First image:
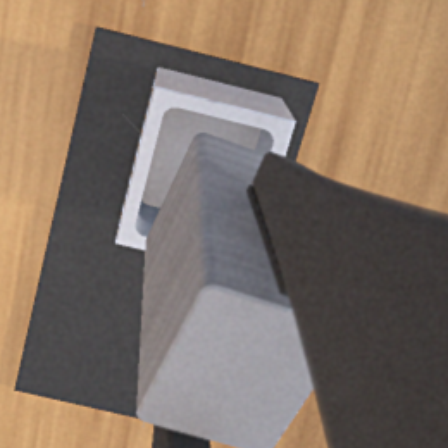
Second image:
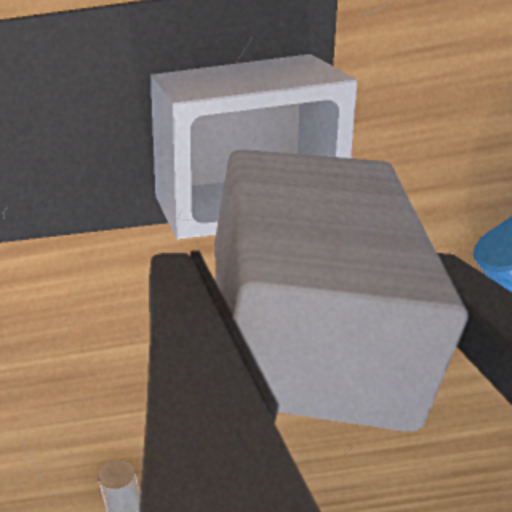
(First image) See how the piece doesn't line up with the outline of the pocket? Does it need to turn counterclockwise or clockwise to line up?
counterclockwise
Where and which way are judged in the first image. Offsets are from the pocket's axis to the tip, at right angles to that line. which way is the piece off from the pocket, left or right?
right
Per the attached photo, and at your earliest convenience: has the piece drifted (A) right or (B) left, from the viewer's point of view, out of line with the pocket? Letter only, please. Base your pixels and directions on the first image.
A
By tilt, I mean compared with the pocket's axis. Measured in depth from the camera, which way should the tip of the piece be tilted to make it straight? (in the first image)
Away from the camera
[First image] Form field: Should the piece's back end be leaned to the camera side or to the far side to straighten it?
The back end should be leaned 14° to the camera side.
